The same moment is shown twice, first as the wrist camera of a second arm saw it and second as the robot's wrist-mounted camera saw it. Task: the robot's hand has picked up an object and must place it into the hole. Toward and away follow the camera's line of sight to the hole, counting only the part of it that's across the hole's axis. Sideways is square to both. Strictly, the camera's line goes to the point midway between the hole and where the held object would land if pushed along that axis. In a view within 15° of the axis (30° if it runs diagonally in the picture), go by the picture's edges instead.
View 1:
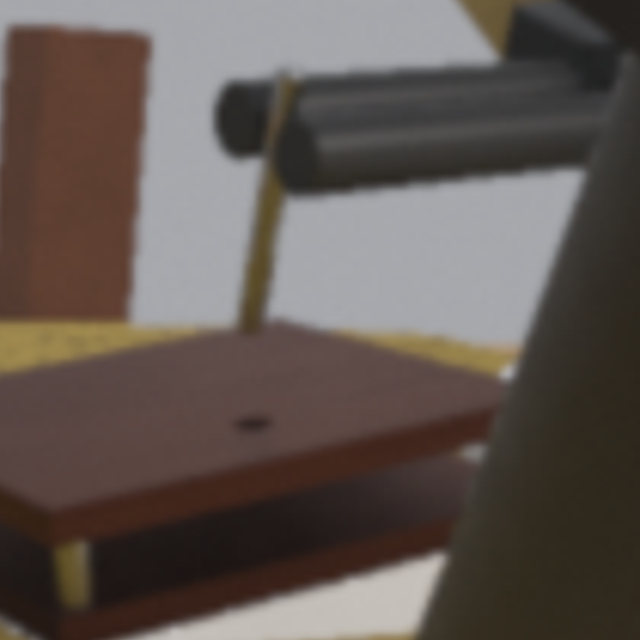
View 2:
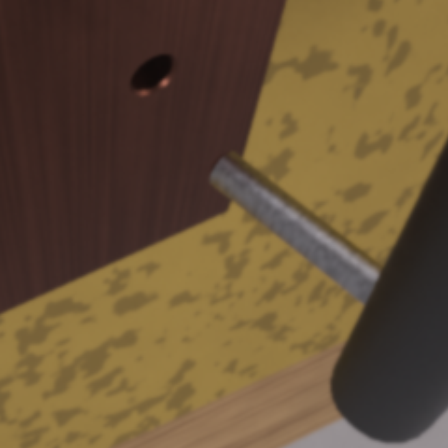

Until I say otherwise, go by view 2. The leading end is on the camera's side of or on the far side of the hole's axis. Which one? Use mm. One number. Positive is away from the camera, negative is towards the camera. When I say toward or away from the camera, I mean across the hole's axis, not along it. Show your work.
View 2: leading end at (217, 164), hole at (153, 75)
View 1: leading end at (249, 331), hole at (253, 423)
Let g be the gap along the axis, d the offset away from view 2's camera, and s the offset to the right in view 2
s ≈ 0.5 mm
In view 2 it looks 13.2 mm out along the axis: 0.84 g + 0.54 d = 13.2
In view 1 it looks 14.9 mm out along the axis: 0.97 g - 0.21 d - 0.14 s = 14.9
Solving: g = 15.5 mm, d = 0.3 mm
Answer: 0.3
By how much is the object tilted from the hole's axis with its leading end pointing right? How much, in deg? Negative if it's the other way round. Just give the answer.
-17
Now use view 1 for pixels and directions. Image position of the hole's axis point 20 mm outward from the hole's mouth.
(245, 304)
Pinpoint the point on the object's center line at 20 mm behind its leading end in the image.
(267, 218)
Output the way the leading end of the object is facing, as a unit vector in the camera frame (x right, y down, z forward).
[-0.13, 0.86, 0.49]
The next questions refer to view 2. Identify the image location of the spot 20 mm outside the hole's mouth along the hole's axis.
(231, 193)
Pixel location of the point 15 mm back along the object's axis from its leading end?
(309, 235)
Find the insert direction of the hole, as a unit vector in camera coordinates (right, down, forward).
[-0.49, -0.83, 0.27]
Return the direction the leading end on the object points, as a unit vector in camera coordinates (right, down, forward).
[-0.73, -0.64, 0.25]
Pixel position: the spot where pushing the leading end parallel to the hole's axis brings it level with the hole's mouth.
(157, 73)
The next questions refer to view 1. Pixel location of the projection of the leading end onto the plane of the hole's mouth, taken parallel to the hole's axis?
(255, 424)
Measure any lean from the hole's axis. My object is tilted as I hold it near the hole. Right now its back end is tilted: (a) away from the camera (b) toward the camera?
b
